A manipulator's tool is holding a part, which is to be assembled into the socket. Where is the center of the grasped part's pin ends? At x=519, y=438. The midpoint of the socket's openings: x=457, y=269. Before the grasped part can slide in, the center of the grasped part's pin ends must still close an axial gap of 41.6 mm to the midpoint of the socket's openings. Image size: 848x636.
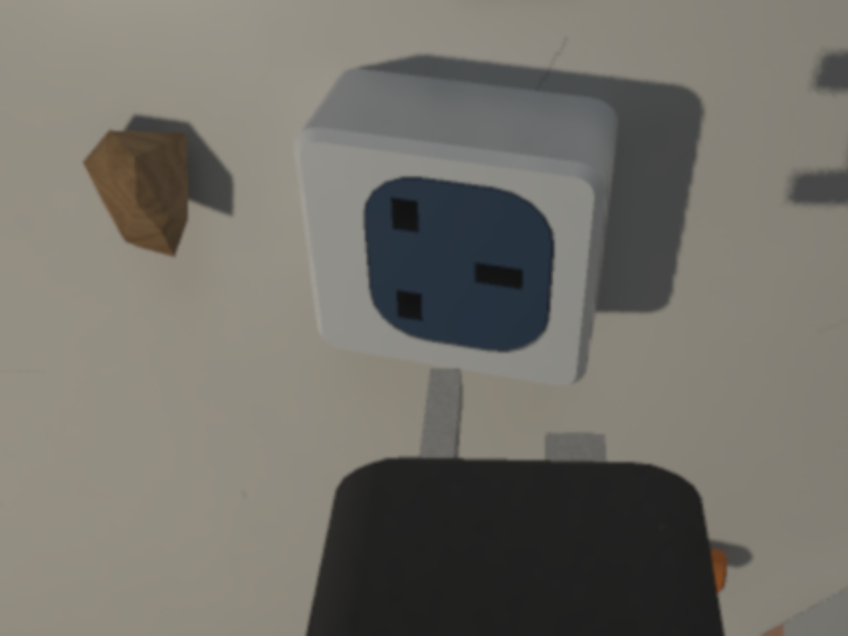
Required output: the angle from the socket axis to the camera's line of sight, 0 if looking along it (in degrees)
44°

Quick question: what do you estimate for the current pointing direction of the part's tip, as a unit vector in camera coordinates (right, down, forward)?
[0.02, -0.58, 0.82]

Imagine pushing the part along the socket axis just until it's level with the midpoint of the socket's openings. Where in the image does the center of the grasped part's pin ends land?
x=563, y=243

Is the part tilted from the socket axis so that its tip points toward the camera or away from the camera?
Away

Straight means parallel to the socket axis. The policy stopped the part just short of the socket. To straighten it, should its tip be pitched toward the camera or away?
Its tip should be pitched toward the camera.

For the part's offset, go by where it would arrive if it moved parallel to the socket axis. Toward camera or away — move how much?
13.1 mm away from the camera.

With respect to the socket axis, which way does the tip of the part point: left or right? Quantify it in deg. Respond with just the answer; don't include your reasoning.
Left, 9°

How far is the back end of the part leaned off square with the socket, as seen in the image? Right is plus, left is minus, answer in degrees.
9°

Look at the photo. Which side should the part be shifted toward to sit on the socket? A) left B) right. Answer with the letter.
A

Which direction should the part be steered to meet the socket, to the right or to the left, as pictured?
It should be steered to the left.
